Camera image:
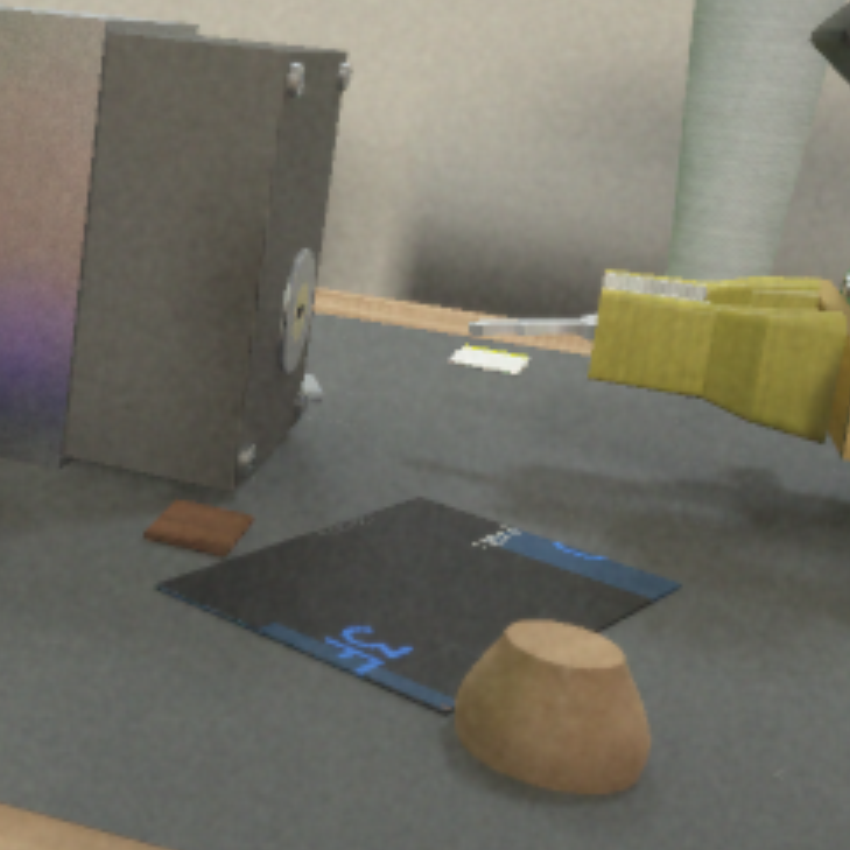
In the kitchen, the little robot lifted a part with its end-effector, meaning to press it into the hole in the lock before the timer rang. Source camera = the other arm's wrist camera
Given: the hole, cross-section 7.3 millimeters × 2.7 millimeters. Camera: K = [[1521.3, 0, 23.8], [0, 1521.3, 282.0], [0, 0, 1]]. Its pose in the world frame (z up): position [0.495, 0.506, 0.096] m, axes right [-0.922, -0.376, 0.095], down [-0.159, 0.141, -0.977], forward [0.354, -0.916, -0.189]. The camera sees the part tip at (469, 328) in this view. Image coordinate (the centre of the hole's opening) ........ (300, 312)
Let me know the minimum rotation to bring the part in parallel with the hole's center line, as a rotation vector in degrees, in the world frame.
[0, -10, -1]
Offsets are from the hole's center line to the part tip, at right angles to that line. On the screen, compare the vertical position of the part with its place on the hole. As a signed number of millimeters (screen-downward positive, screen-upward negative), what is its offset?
-2.6 mm
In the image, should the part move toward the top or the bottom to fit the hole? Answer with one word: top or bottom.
bottom
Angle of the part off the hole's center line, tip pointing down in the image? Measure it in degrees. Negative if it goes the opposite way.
10
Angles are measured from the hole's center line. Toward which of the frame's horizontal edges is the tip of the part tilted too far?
Toward the bottom edge
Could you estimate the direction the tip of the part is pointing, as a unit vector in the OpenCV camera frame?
[-0.93, 0.02, 0.37]
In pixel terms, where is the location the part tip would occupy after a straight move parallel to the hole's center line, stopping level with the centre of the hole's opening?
(324, 304)
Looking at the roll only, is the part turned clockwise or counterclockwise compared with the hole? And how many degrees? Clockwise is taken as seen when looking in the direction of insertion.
Unclear from this view: probably between 45 deg clockwise and 8 deg counterclockwise. A closer look or another angle would help.
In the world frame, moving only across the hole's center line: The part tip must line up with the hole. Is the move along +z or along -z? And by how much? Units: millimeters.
2.8 mm +z
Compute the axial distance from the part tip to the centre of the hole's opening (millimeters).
33.2
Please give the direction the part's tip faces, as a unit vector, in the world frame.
[0.98, 0.01, -0.18]
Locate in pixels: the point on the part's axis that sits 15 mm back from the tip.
(539, 327)
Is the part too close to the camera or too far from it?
Too far
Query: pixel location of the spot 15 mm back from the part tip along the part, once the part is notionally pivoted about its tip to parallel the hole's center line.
(538, 339)
